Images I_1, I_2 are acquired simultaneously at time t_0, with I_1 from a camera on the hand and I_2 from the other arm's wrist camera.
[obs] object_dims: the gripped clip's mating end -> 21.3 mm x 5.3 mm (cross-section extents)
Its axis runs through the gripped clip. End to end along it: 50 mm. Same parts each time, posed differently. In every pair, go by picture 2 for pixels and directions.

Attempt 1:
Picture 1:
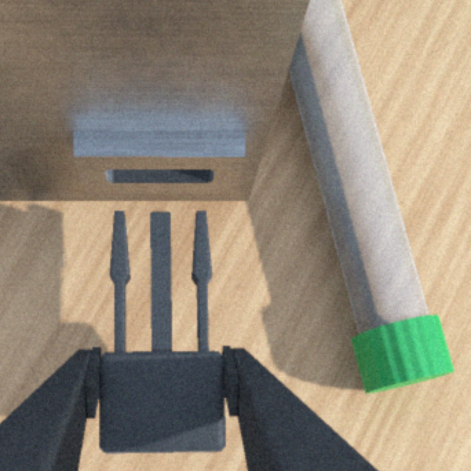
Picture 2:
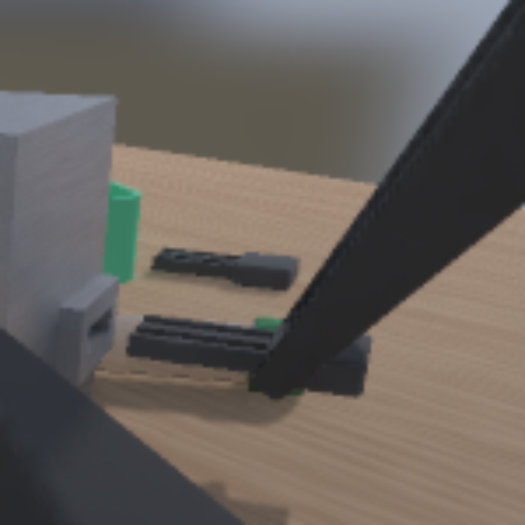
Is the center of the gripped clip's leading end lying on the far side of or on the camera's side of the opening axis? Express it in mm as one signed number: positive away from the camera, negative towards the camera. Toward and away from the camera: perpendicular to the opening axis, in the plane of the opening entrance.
0.0
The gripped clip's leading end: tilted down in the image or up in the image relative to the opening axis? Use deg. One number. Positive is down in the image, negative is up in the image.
0
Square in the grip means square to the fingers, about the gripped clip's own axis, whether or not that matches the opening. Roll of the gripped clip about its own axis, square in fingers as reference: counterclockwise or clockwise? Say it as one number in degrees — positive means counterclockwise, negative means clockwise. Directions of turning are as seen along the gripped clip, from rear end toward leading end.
0
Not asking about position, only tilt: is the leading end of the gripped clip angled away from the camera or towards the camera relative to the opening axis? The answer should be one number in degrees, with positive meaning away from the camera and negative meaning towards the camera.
0

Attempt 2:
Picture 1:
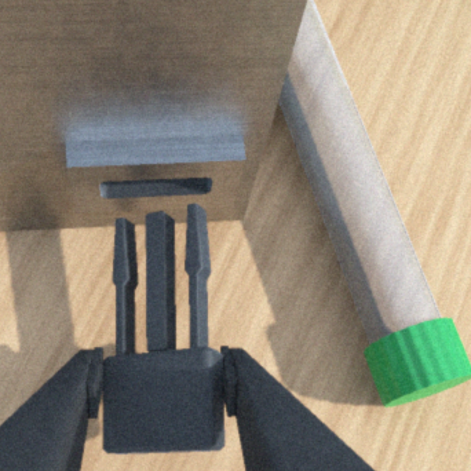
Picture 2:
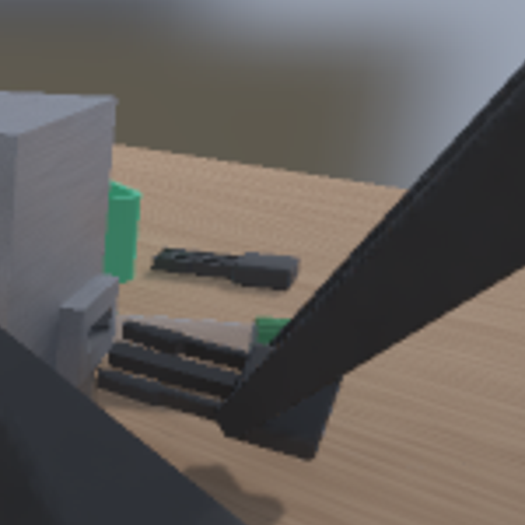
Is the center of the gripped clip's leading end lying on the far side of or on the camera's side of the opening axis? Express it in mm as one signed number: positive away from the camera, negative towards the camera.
2.3
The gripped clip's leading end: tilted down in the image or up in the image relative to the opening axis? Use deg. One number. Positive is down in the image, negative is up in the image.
-7
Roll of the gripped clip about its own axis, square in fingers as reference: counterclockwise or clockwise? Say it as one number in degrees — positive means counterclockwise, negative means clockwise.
27
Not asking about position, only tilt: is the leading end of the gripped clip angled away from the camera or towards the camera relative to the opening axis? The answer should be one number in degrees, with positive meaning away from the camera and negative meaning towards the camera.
1

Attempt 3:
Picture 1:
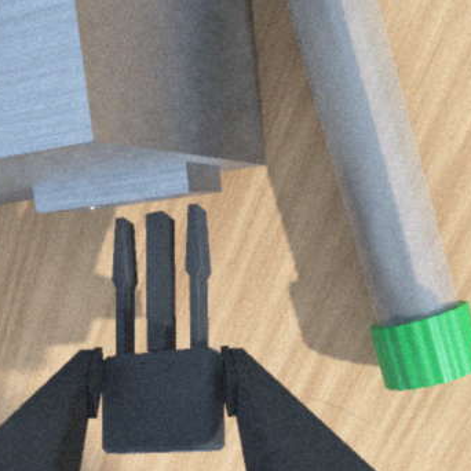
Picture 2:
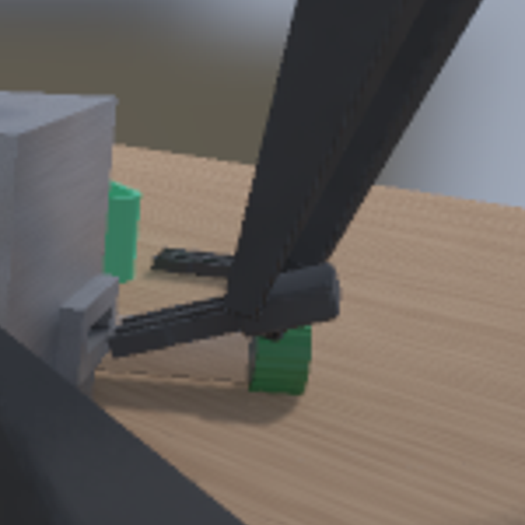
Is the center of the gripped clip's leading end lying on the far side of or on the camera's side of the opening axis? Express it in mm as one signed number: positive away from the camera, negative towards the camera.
5.8
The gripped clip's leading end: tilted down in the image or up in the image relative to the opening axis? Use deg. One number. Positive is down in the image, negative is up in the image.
20
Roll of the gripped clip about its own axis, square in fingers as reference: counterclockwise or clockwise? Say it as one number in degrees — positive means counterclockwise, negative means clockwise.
26
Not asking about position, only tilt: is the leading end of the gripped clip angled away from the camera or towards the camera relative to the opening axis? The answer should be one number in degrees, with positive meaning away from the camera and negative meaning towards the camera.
3
